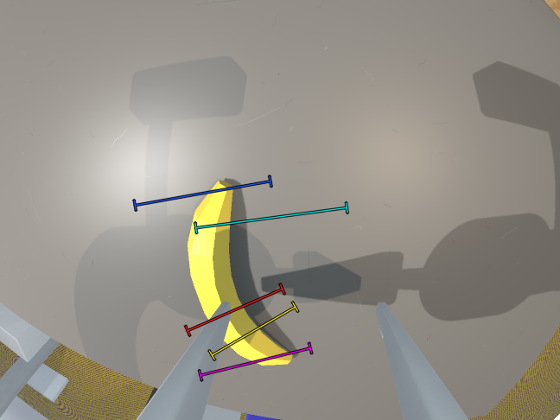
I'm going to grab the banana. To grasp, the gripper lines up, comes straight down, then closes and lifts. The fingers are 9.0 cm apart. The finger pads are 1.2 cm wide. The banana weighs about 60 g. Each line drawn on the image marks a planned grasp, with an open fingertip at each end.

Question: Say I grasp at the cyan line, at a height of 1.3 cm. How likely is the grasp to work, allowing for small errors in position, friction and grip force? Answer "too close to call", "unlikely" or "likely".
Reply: unlikely
